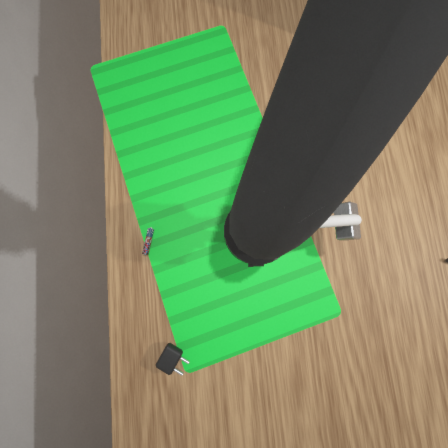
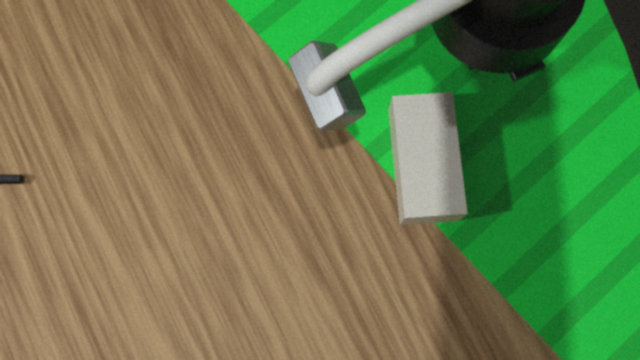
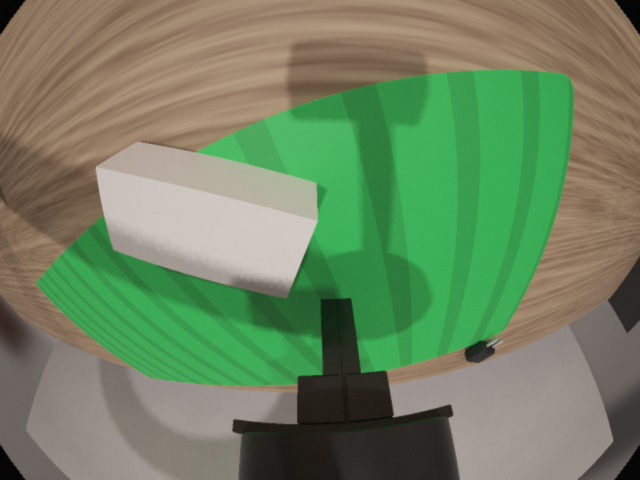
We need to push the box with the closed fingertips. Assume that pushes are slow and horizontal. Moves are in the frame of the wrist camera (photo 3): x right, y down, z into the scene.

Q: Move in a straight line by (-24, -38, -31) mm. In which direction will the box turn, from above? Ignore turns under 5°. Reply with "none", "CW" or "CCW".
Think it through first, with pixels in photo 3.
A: The push goes from (335, 304) to (285, 235).
In photo 3, it goes mostly up.
The center of mass is at (201, 216). Projected to the push's height, it's at (205, 210).
The push's line passes right of the center of mass.
Pushing up, right of the center of mass, turns it counterclockwise.
Answer: CCW

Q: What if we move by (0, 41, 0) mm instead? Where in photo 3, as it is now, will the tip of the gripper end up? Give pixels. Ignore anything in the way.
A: (334, 366)
